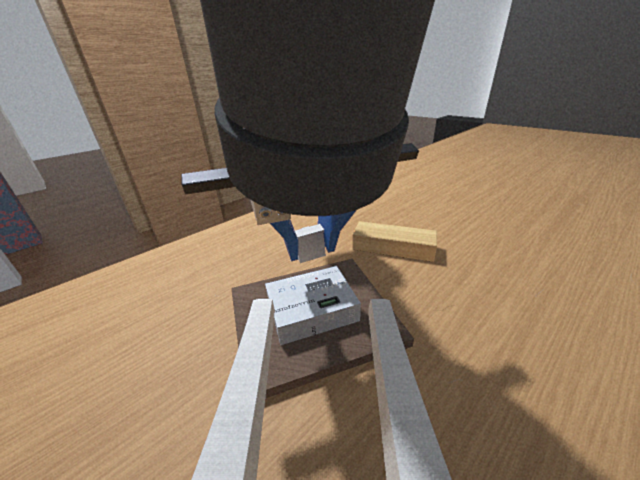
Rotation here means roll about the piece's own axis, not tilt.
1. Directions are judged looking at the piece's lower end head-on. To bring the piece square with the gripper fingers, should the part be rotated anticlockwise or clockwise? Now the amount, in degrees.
0°
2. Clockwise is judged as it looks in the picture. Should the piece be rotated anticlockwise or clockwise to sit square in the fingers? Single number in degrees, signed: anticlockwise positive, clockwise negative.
0
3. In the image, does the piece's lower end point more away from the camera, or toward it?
away
